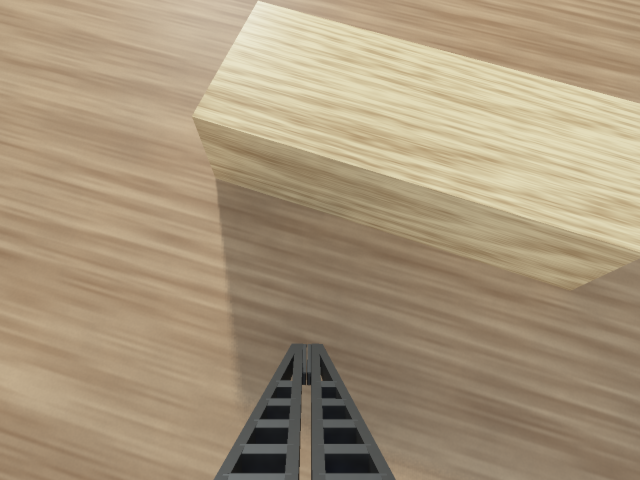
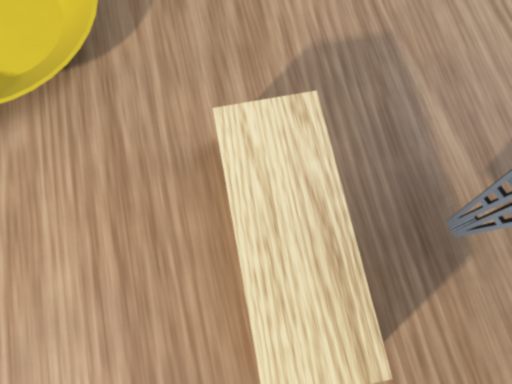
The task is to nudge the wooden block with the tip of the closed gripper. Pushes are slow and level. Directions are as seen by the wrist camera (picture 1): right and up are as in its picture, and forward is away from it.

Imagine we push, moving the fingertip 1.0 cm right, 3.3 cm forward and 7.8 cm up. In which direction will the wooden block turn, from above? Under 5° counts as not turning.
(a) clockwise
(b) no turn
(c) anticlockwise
a

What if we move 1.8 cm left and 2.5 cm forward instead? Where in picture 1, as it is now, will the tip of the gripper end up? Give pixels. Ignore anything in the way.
(258, 331)

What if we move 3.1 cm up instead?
(307, 245)
